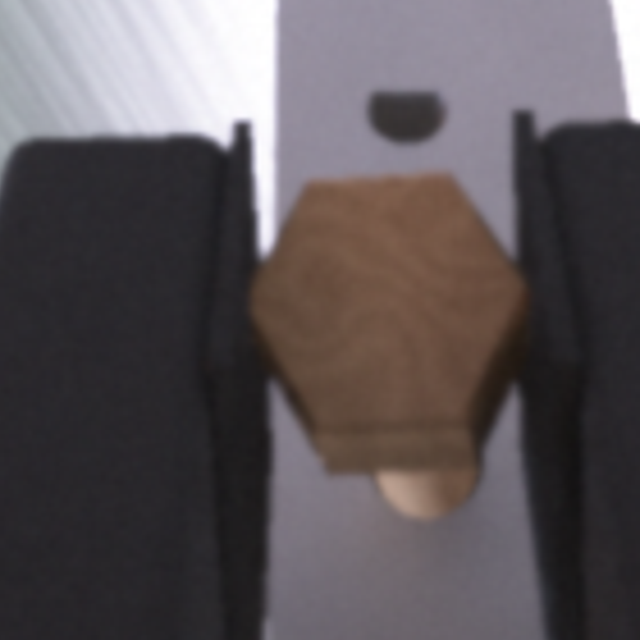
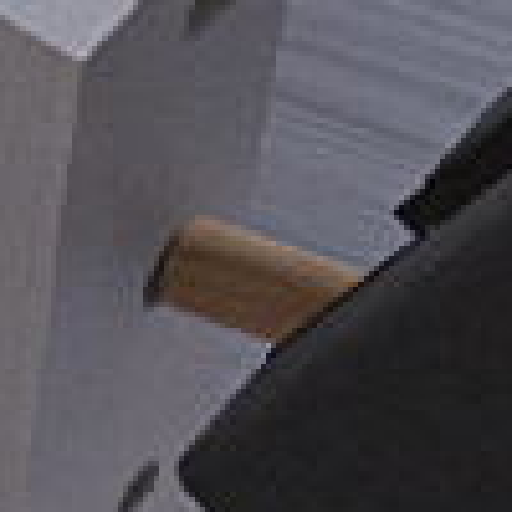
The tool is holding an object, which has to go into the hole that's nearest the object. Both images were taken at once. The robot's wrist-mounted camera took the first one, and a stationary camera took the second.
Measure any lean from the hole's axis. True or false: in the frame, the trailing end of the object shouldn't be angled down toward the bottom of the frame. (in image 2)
False

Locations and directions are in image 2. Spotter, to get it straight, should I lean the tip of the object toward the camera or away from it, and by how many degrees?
Toward the camera, 6°

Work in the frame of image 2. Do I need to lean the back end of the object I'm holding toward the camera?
No.

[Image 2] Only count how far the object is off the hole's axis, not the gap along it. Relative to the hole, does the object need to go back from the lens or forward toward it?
Back from the lens, 0.6 mm.
